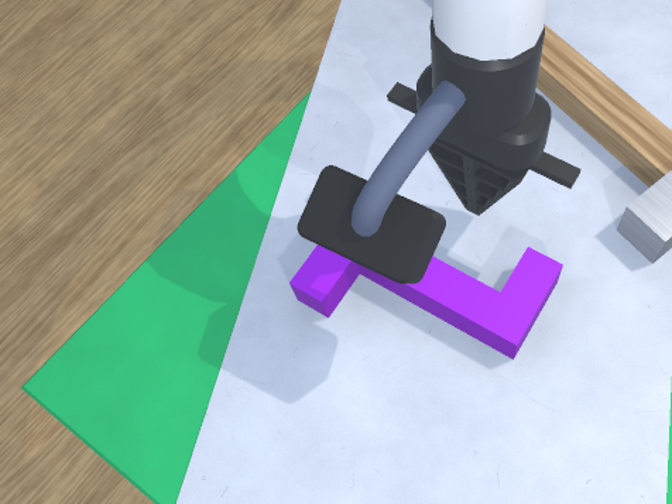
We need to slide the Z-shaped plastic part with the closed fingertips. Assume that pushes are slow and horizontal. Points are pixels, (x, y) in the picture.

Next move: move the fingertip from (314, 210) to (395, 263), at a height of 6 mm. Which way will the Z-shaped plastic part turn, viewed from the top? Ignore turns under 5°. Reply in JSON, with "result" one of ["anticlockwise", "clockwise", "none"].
{"result": "none"}
